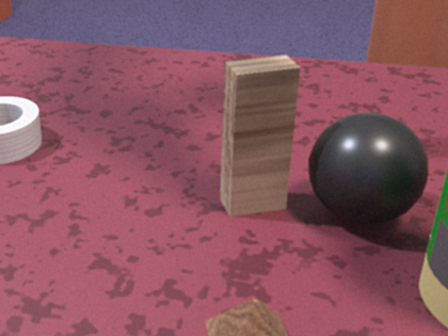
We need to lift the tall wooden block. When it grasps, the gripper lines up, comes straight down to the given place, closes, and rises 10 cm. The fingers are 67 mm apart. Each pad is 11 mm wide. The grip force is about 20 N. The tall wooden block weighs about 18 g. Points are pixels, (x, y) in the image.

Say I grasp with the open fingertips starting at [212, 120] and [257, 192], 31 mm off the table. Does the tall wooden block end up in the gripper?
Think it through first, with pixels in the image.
Way in: clear.
The fingers overlap it by 41 mm from their tips.
Width at the pads: 14 mm
Once gripped, the pads press on it head-on.
Weight: about 18 g
Center of mass: [257, 138], 12 mm horizontally from the middle of where it's gripped
The pads can hold that.
Answer: Yes
